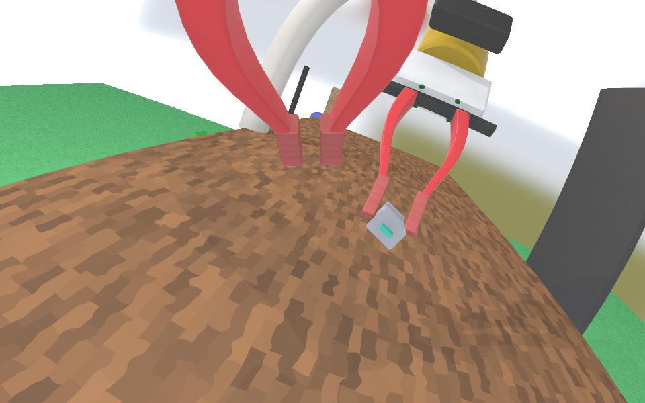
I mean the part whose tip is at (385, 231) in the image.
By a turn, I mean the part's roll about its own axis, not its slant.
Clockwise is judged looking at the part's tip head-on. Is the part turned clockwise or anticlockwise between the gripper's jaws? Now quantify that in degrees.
Clockwise, 21.2°
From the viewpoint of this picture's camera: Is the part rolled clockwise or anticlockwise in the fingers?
Clockwise
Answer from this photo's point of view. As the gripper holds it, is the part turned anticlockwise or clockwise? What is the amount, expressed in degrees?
Clockwise, 21.2°
